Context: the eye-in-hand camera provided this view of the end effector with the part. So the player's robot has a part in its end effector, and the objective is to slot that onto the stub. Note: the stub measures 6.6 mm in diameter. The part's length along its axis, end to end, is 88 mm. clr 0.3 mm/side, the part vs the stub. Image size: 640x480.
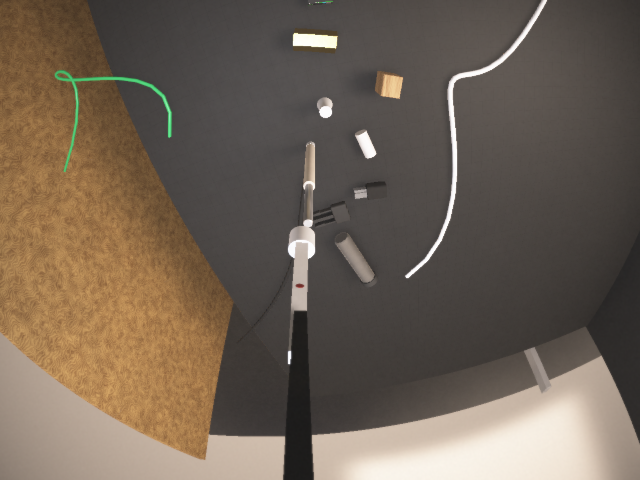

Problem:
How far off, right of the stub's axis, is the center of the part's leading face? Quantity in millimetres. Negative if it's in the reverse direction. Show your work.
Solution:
Leading end at (302,235), stub at (307,223)
Gap along the axis ≈ 11.1 mm
Pushed straight on, it lands at (302,225)
Its miss has a component of 5.1 px left
Scale that way ≈ 1.46 px/mm
Offset = 5.1 / 1.46 = 3.5 mm
So: -3.5
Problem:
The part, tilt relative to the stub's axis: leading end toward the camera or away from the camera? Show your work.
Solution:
If it were straight, the part would be seen about 38° from end-on
It's seen about 39° from end-on
Its rear end leans 39 - 38 = 1° away from the camera, so its leading end points toward the camera
So: toward
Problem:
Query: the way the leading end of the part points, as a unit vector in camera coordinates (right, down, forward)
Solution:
[-0.03, -0.66, 0.75]
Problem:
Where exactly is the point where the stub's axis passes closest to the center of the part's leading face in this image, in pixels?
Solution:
(307,233)
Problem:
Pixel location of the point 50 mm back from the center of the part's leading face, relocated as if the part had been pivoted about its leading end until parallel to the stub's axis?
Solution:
(299,292)
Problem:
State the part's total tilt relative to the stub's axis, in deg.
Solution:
2°
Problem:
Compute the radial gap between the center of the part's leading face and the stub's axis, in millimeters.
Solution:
3.9 mm
